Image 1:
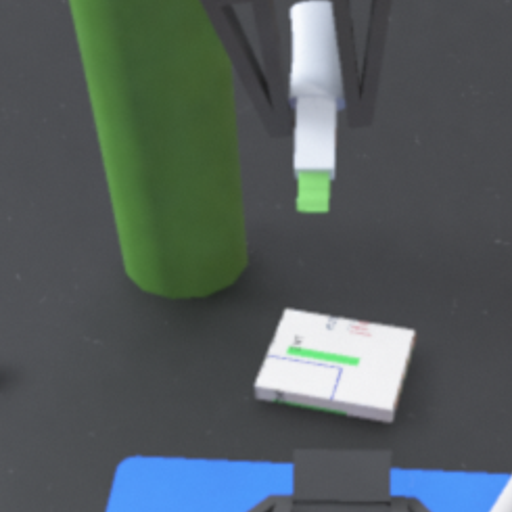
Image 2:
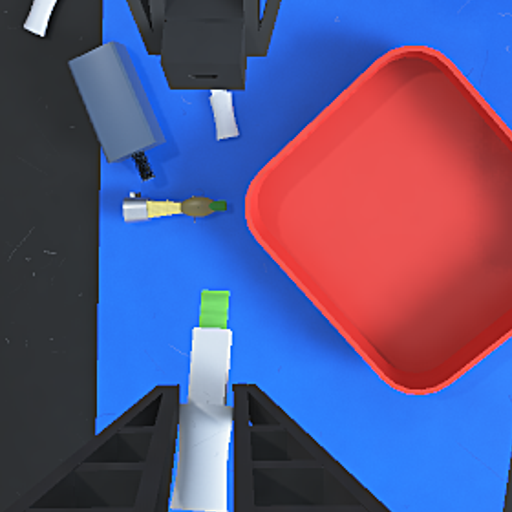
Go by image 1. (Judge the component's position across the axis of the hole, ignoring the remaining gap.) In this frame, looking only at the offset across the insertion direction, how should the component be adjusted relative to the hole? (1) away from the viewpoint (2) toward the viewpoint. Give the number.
1
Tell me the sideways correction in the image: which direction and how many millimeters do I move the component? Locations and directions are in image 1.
Right, 7 mm
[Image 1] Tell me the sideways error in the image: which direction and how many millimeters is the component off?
Left, 7 mm
